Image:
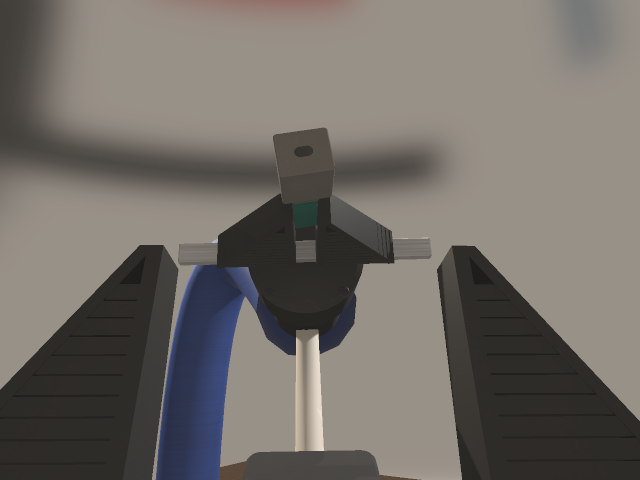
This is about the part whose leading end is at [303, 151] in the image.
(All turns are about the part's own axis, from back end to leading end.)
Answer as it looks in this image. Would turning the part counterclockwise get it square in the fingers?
No
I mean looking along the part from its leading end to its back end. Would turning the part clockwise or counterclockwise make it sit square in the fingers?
Clockwise
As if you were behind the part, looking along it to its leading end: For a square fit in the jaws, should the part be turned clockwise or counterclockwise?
Counterclockwise
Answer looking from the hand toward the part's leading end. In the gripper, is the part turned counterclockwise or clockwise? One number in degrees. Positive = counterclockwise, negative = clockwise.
-8
